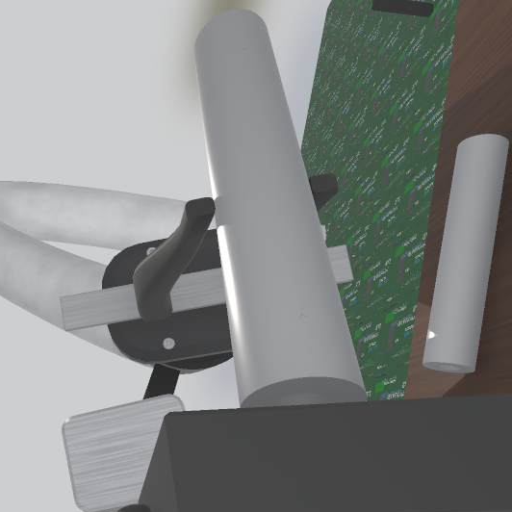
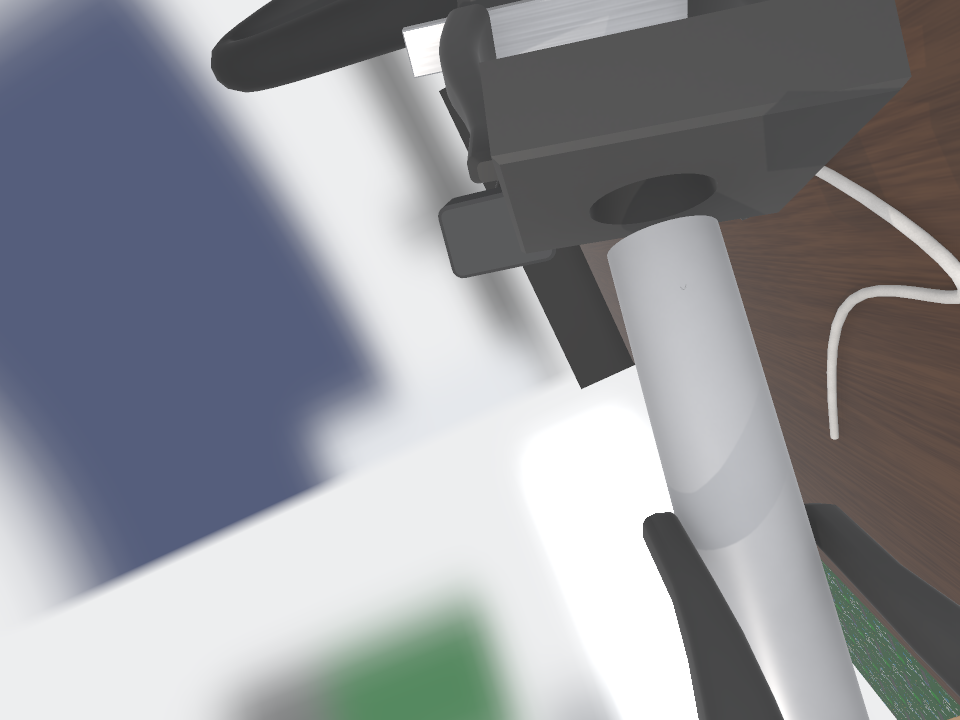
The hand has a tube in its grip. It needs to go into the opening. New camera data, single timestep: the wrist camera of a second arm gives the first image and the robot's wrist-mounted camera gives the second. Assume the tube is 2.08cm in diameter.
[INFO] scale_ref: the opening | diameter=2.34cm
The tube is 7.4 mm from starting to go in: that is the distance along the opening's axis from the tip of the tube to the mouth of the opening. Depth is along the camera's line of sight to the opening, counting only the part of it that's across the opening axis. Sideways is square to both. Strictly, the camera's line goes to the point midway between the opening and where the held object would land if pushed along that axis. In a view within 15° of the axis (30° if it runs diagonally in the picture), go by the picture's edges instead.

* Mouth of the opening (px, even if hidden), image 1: (302, 449)
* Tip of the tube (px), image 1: (301, 405)
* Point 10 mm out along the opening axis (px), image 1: (288, 397)
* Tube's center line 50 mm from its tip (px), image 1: (262, 207)
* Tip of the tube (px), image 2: (661, 241)
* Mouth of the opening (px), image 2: (651, 201)
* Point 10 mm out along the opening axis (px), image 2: (659, 252)
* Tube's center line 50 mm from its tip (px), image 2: (735, 506)
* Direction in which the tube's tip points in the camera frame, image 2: [-0.20, -0.96, 0.19]
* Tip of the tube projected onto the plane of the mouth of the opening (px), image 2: (655, 204)
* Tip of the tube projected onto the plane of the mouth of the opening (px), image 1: (312, 445)
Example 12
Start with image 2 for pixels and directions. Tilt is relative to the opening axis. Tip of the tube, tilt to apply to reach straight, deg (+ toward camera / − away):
2°
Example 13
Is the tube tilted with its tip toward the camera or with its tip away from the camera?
It's tilted 2° with its tip away from the camera.
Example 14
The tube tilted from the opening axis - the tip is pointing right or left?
Left
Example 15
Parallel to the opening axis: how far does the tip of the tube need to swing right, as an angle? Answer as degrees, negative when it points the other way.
6
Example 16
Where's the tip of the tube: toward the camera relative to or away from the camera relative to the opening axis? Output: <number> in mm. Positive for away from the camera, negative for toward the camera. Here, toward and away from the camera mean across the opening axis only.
2.1
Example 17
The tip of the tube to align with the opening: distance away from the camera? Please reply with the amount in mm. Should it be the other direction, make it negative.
-2.1
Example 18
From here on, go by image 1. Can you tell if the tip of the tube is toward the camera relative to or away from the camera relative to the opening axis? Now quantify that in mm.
Toward, 1.4 mm
